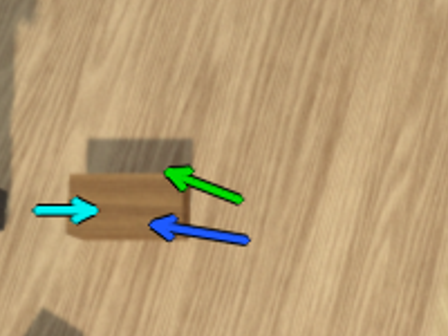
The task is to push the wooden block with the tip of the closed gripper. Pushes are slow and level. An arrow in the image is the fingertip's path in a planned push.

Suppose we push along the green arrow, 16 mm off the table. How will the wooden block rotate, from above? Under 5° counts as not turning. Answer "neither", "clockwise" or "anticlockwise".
anticlockwise

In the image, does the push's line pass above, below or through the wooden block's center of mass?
Above it

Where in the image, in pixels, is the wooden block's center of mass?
(131, 208)

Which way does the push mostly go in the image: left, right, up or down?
left
